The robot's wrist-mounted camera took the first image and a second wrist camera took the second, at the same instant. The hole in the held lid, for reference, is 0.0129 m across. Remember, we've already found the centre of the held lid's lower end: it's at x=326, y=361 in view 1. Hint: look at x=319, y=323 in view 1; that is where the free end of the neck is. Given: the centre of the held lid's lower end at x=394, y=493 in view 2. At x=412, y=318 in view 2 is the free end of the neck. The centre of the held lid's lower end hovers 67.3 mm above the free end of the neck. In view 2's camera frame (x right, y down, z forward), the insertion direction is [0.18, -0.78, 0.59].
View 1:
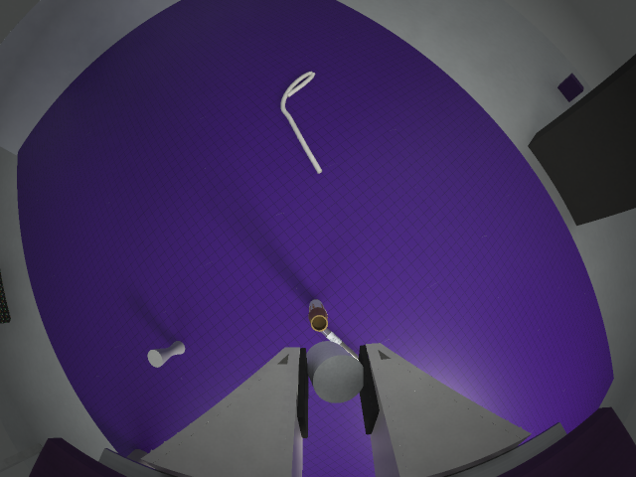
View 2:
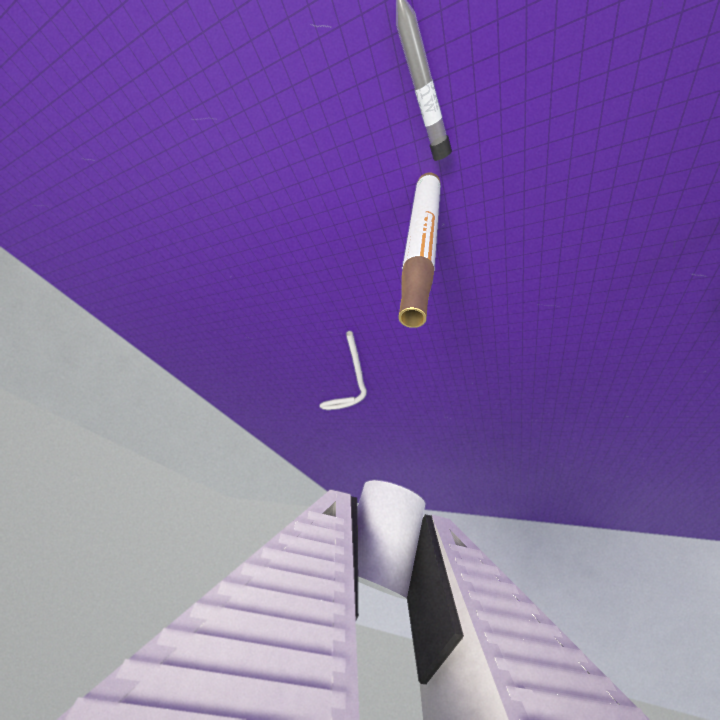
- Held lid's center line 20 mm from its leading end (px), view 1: x=339, y=379
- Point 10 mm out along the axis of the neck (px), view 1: x=319, y=326
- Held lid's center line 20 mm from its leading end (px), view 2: x=371, y=583
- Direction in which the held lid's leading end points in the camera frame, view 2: [0.32, -0.74, 0.59]
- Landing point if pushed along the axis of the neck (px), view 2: x=415, y=312
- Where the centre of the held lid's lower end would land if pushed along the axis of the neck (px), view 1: x=319, y=328
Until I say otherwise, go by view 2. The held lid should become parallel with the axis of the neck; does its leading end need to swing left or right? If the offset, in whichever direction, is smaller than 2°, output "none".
Left
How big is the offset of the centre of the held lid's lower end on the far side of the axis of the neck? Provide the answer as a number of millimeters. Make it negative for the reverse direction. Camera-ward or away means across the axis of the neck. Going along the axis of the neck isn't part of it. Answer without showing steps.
-3.1
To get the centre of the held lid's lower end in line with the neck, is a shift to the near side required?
No
